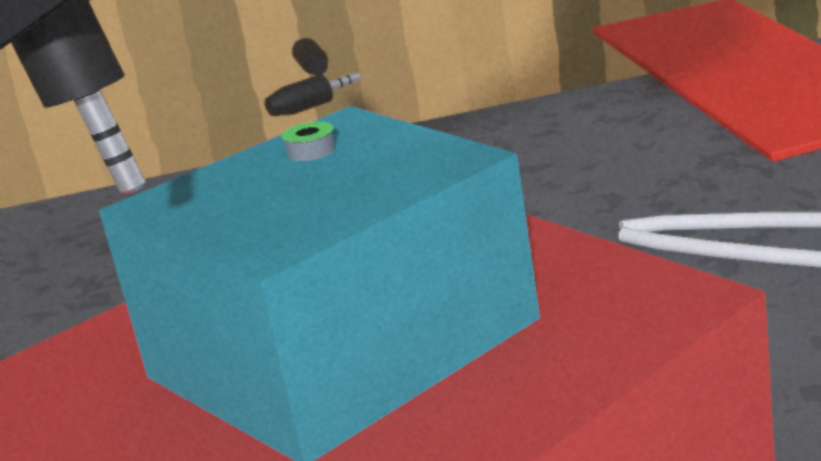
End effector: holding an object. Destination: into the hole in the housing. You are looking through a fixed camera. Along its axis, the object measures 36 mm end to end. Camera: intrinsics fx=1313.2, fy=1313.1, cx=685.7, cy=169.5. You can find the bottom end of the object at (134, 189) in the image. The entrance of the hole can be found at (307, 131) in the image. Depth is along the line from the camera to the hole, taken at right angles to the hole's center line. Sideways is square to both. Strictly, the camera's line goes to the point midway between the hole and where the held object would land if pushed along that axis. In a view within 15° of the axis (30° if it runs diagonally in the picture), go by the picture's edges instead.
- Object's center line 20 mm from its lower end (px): (63, 47)
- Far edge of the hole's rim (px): (305, 127)
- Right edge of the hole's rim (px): (319, 129)
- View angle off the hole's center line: 69°
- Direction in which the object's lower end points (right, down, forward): [0.32, 0.90, 0.31]
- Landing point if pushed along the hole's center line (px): (151, 250)
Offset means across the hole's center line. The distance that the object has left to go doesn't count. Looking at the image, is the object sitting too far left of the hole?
Yes
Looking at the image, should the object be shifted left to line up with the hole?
No
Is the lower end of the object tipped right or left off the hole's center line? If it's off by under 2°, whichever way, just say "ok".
Right
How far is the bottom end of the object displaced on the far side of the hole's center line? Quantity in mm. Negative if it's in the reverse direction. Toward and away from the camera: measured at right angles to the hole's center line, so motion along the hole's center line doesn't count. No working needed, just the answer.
-32
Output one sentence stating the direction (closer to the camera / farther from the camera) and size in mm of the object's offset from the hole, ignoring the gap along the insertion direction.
The object is 32 mm closer to the camera.
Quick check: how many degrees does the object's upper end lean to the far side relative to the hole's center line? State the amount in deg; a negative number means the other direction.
10
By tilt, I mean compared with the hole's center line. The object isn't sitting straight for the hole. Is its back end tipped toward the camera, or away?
Away
